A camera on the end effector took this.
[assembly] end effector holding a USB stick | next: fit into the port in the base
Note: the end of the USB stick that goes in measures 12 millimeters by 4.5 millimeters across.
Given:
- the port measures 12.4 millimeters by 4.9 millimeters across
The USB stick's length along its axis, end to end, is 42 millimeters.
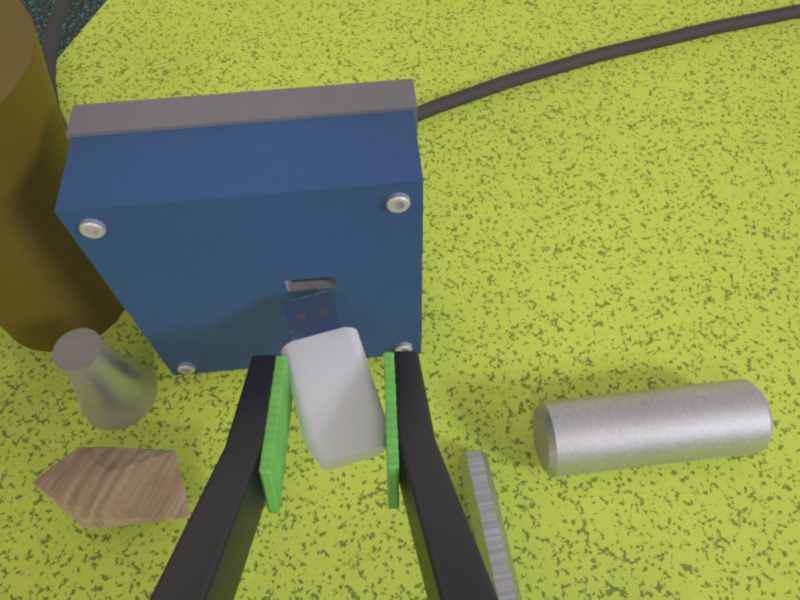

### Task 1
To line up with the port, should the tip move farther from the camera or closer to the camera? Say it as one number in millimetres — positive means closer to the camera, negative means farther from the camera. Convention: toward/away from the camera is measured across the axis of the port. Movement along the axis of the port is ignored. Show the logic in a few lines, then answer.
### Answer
Tip at (307, 300), port at (311, 284)
Gap along the axis ≈ 3.7 mm
Pushed straight in, it lands at (307, 287)
Its miss has a component of 3.7 px farther from the camera
Scale that way ≈ 2.19 px/mm
Offset = 3.7 / 2.19 = 1.7 mm
So: 1.7
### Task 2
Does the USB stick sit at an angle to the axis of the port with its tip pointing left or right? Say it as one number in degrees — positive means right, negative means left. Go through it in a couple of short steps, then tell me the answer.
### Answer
Tip at (307, 300)
30 mm back along its center line: (338, 407)
If it were straight, that would be at (309, 413)
The difference has a component of 29.0 px right
At about 4.47 px/mm, that's 29.0 / 4.47 = 6.5 mm
Its tail end leans asin(6.5 / 30) = 13° that way, so its tip points left
So: -13
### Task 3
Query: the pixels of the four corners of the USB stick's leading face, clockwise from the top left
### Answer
(282, 301), (330, 289), (331, 298), (285, 311)
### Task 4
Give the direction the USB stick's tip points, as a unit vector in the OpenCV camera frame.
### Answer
[-0.31, -0.81, 0.50]
